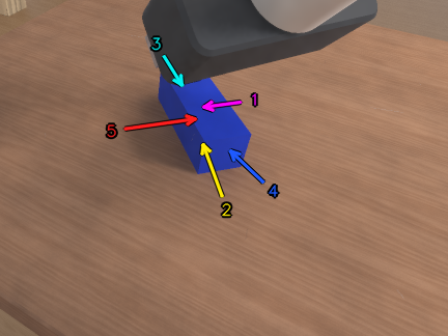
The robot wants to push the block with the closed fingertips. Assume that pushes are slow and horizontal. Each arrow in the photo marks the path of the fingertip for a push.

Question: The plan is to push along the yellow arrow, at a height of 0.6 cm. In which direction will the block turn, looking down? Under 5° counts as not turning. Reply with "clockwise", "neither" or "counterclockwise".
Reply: neither
